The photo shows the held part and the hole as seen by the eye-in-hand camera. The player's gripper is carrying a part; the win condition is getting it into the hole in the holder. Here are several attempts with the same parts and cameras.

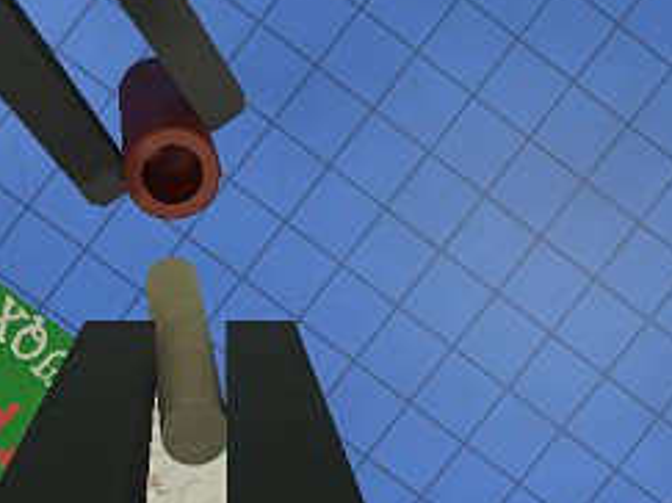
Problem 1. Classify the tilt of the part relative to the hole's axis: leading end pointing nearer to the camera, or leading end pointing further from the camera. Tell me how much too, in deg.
0°
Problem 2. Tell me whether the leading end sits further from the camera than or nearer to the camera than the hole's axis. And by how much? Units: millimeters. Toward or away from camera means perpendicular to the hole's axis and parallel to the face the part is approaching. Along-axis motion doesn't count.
5.4 mm further
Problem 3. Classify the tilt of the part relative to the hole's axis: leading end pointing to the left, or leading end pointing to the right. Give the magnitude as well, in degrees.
0°

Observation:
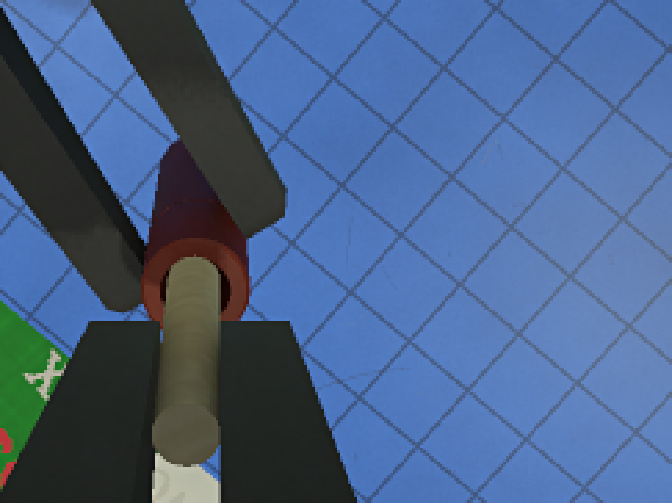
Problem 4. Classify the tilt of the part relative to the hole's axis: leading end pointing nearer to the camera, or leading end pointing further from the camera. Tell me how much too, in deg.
0°
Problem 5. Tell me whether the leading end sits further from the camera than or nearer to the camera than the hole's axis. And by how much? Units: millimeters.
1.5 mm nearer
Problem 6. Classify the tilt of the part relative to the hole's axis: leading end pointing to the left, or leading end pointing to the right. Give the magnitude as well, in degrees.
0°

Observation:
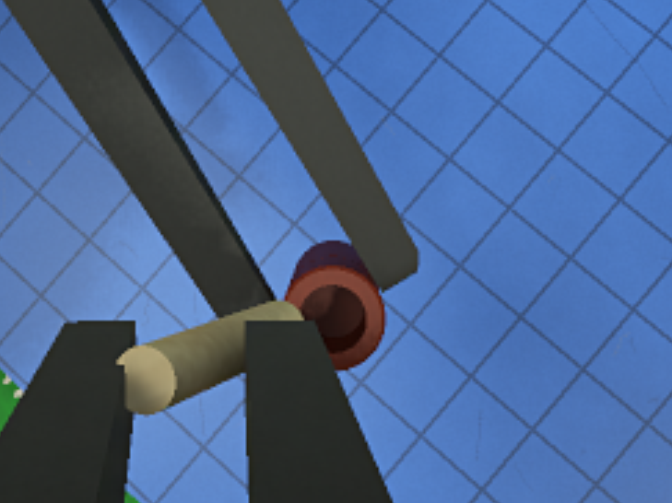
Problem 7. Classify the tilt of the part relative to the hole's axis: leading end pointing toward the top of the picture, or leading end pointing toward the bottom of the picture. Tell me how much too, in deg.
0°
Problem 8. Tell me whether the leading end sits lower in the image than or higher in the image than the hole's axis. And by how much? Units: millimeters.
0.2 mm higher
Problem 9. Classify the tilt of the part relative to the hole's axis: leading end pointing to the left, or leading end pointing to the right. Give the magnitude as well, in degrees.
16° right

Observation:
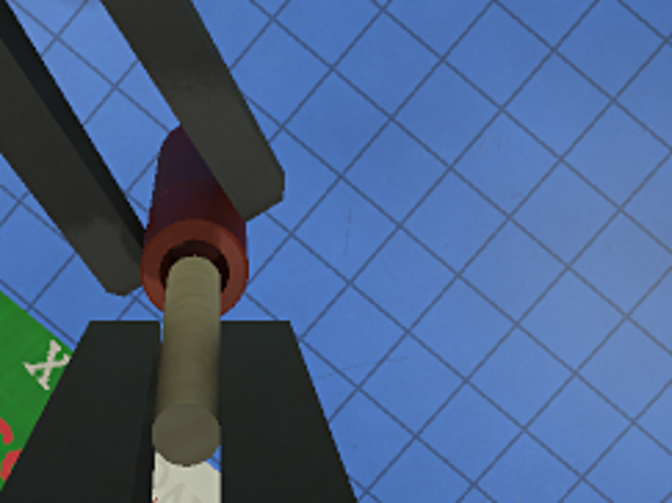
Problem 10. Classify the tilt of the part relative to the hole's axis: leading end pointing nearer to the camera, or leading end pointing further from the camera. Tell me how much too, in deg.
0°
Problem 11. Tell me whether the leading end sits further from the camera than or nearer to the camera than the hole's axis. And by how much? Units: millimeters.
0.0 mm
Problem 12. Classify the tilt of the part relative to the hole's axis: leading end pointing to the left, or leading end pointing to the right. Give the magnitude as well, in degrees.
0°

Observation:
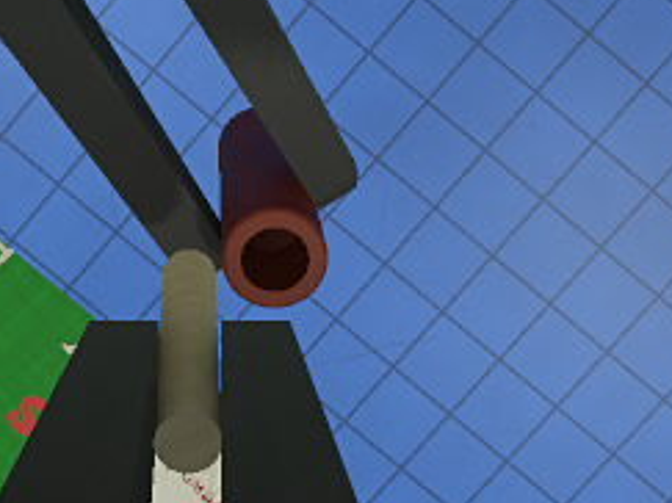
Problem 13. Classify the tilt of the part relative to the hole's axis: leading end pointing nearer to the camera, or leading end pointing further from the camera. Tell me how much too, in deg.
2° nearer
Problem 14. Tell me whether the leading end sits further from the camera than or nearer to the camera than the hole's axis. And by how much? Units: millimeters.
1.1 mm nearer
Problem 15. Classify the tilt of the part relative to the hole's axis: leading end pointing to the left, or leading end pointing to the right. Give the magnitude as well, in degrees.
1° left

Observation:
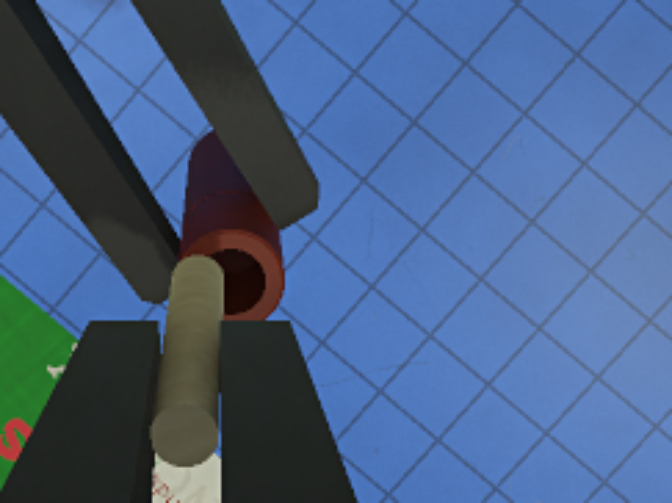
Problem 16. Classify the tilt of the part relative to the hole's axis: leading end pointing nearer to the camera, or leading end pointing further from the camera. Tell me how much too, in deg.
0°
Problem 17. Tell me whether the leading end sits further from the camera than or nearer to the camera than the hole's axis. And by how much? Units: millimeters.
1.1 mm nearer
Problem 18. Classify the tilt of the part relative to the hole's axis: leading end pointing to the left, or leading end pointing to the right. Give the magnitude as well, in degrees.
1° right

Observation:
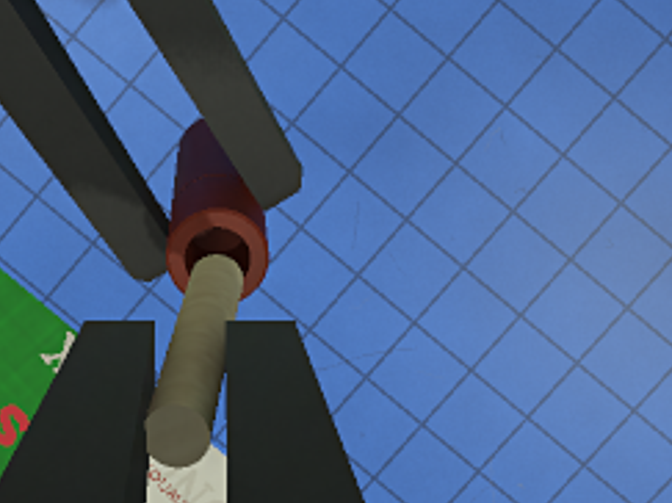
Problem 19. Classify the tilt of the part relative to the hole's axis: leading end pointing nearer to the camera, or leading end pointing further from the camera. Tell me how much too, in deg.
1° nearer
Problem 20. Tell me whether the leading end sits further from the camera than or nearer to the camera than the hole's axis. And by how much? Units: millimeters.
1.4 mm nearer
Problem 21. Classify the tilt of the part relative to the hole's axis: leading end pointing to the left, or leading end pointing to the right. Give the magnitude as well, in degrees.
5° right

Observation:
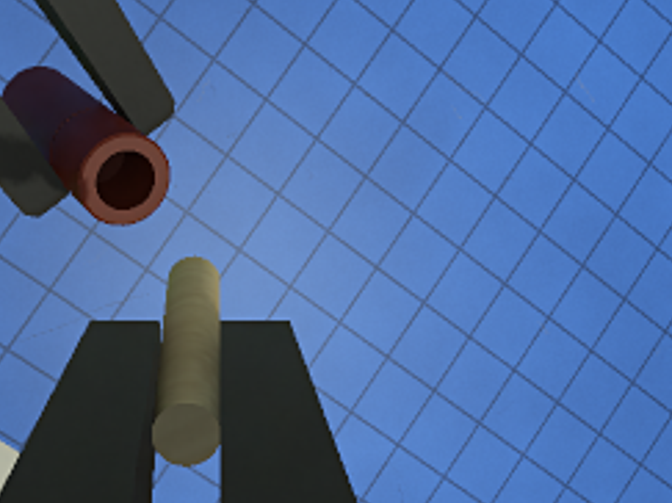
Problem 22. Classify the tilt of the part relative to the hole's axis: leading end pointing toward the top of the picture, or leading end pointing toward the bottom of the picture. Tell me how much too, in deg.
0°
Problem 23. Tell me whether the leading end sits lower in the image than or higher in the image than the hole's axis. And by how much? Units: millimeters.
4.7 mm lower
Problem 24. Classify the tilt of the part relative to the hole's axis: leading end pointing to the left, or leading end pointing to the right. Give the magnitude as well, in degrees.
21° right
